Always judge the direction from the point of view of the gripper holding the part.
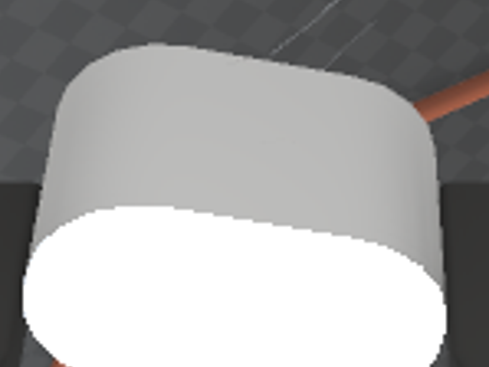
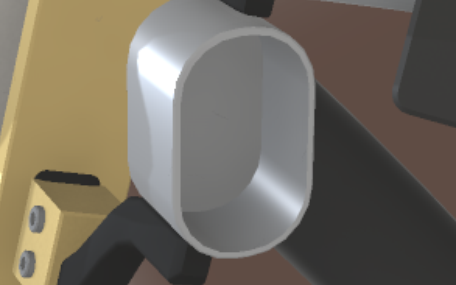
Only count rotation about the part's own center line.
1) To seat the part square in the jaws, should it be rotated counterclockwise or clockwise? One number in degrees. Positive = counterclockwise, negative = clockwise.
+13.5
